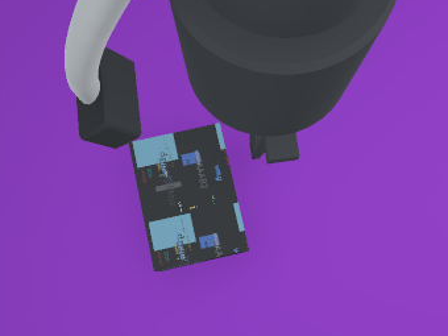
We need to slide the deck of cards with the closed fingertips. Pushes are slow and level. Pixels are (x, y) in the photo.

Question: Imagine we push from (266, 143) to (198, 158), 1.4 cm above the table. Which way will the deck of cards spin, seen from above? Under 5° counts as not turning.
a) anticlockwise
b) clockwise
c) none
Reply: a

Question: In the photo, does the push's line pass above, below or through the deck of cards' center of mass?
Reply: Above it

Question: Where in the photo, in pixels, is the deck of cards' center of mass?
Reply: (189, 197)

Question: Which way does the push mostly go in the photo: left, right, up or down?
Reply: left
